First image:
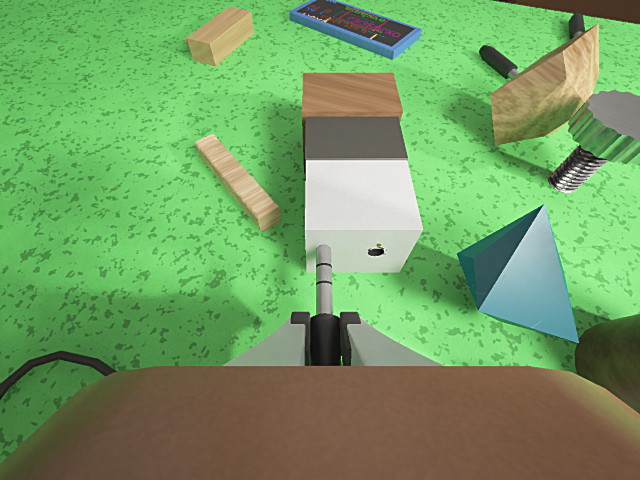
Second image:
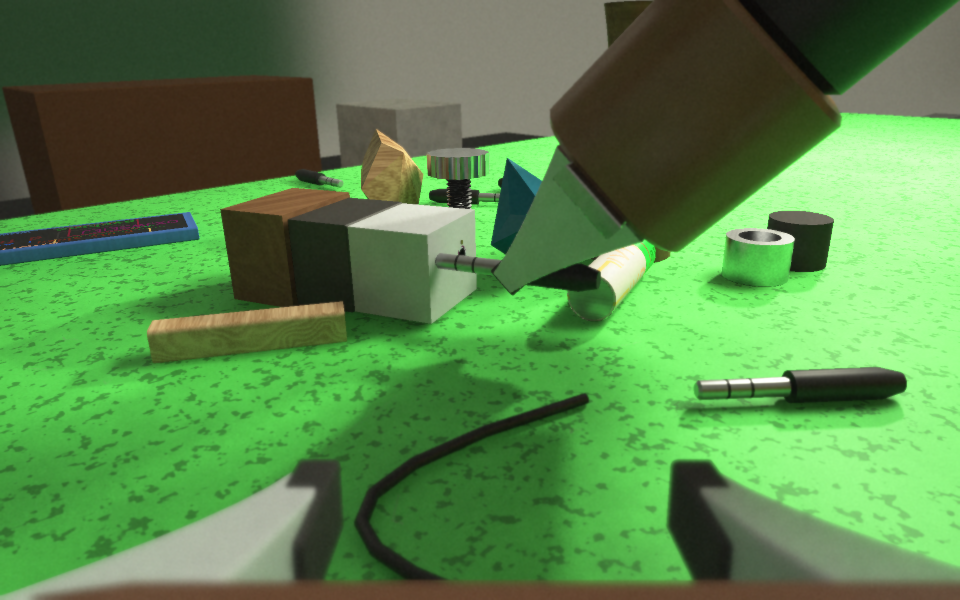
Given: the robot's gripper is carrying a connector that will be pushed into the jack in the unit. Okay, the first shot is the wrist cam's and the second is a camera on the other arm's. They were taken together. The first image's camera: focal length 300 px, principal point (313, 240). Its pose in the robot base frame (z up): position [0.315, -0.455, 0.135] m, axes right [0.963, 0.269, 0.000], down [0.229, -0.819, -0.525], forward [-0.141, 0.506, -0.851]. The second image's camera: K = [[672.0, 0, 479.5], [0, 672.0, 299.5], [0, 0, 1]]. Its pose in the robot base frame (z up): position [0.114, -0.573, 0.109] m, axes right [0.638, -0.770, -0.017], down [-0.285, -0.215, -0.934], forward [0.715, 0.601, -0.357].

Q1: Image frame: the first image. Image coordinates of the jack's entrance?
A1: (376, 252)

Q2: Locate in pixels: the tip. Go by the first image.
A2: (323, 247)

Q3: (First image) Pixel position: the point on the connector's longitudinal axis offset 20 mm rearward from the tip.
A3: (324, 292)

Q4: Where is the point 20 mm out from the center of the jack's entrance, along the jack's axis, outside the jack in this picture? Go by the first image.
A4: (381, 296)

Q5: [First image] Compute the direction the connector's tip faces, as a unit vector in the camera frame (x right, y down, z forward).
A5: [0.00, -0.85, 0.53]

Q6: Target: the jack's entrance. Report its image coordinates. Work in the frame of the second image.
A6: (461, 256)

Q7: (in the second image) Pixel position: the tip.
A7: (437, 260)

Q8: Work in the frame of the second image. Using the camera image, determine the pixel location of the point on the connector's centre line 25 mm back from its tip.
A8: (494, 267)

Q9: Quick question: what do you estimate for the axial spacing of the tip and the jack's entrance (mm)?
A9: 0.1 mm

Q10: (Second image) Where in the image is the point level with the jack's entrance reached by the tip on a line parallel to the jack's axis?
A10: (437, 260)

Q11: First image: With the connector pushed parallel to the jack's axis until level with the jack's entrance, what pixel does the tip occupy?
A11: (323, 246)

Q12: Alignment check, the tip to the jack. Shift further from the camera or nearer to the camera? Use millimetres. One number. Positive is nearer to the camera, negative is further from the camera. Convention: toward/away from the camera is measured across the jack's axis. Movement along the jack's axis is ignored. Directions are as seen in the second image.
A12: -23.0

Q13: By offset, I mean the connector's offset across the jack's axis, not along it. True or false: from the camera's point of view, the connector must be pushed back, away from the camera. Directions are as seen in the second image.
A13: True

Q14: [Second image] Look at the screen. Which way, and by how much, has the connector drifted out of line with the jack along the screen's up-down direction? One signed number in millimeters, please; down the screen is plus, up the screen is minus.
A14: +3.0 mm

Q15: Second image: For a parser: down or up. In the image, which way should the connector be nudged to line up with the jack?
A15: up
